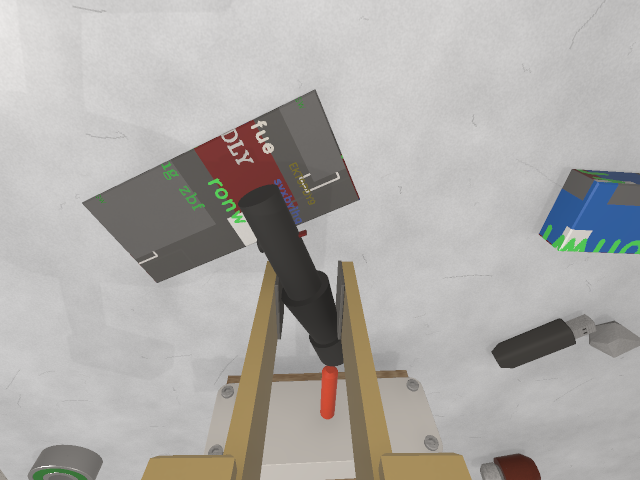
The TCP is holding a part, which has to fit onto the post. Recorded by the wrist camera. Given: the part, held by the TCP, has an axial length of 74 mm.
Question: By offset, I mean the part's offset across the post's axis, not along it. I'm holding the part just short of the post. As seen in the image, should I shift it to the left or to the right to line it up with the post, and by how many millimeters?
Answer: To the left, 1.9 mm

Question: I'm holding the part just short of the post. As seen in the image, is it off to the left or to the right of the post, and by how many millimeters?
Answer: To the right, 1.9 mm

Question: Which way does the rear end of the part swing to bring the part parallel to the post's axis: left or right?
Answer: right

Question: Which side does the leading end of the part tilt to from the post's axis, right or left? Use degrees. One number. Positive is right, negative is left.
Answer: 21.0

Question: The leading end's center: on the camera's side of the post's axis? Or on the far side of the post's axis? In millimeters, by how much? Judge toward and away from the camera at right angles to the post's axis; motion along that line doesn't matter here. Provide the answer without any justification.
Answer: camera's side, 0.7 mm

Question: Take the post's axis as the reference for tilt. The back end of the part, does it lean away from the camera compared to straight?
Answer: No

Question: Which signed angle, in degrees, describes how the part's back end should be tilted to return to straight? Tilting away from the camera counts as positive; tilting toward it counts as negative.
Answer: +2.8°

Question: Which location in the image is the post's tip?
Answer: (330, 369)

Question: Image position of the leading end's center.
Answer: (336, 350)

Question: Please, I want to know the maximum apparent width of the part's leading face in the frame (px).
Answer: 37 px

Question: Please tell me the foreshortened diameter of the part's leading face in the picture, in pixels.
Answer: 29 px

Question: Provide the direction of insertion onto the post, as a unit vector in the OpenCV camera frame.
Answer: [-0.03, 0.84, 0.53]

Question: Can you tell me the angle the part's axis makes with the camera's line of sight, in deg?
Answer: 41.0°

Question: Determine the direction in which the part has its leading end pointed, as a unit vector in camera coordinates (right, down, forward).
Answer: [0.34, 0.79, 0.51]

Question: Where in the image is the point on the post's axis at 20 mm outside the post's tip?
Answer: (332, 338)

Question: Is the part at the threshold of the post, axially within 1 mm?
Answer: no

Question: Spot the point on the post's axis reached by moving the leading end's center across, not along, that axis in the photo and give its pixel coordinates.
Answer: (331, 348)

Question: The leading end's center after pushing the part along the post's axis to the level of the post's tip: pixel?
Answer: (334, 371)
